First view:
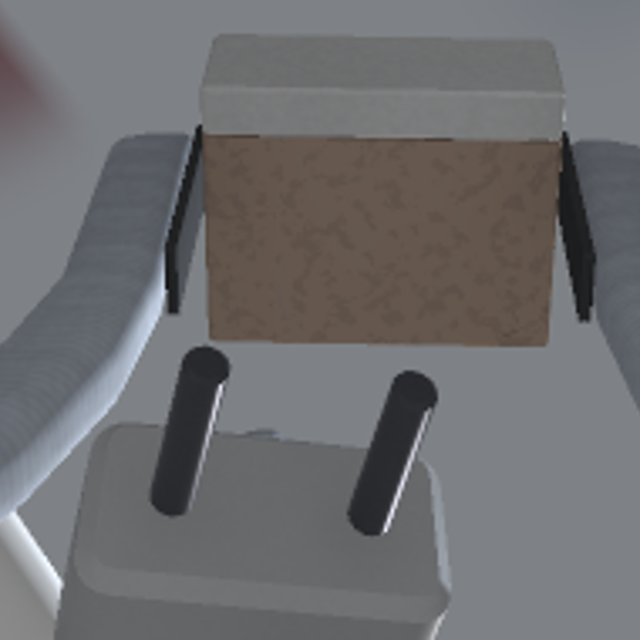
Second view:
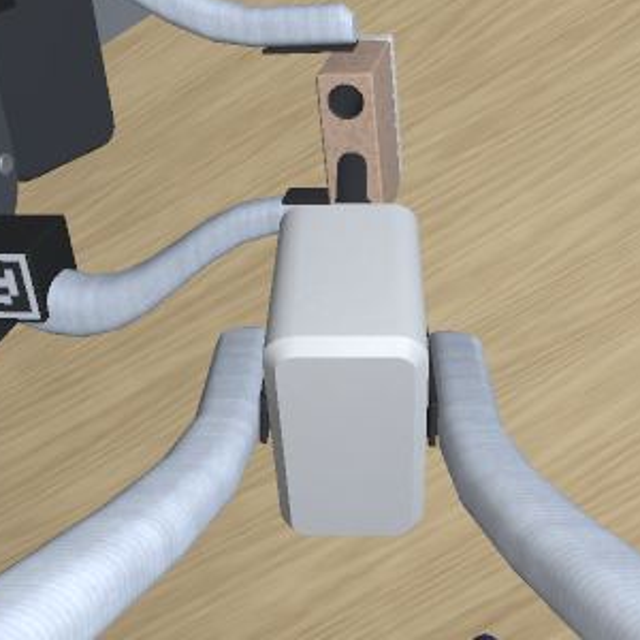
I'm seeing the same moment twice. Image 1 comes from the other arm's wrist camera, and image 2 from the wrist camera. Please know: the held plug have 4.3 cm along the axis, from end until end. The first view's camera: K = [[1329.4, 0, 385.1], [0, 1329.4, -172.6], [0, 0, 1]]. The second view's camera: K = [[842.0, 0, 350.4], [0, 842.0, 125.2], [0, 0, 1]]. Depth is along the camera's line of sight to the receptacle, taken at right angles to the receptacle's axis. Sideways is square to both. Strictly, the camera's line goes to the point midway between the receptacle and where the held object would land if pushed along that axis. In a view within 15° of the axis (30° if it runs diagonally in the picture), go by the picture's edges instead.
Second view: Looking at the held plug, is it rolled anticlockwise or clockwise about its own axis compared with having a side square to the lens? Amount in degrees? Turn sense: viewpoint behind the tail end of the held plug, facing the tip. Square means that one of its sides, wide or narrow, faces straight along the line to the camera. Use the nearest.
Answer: Anticlockwise, 2.3°
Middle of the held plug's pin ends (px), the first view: (313, 375)
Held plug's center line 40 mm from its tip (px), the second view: (349, 429)
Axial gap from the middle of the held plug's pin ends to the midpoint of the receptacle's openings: 8.1 mm
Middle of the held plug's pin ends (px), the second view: (353, 211)
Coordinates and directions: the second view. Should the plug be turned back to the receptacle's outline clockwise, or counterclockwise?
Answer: counterclockwise
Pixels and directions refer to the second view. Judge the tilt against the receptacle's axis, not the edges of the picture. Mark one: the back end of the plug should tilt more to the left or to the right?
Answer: left
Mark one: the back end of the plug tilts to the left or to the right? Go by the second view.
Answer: right
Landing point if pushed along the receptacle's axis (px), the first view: (312, 298)
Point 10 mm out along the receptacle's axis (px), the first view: (377, 404)
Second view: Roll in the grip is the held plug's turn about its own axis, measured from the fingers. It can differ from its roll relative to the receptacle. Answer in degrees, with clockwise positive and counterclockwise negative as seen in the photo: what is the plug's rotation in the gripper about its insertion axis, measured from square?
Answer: -2.4°
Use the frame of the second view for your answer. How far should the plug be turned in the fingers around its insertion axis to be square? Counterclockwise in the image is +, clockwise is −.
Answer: -2.4°
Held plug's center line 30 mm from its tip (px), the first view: (248, 580)
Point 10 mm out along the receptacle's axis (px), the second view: (338, 182)
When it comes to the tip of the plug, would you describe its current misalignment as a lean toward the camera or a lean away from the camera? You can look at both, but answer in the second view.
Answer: Toward
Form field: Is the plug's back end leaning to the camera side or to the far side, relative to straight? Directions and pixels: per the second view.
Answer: The back end leans 8.0° to the far side.
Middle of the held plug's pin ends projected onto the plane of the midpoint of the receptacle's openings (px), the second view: (362, 189)
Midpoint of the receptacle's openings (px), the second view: (350, 157)
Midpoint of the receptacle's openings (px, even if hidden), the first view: (379, 310)
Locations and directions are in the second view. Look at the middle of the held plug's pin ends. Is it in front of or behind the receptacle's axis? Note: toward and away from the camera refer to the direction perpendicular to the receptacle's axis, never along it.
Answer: Behind
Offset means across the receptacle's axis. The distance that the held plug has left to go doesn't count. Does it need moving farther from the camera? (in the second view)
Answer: No.
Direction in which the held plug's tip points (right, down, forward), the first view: [0.24, -0.86, -0.45]
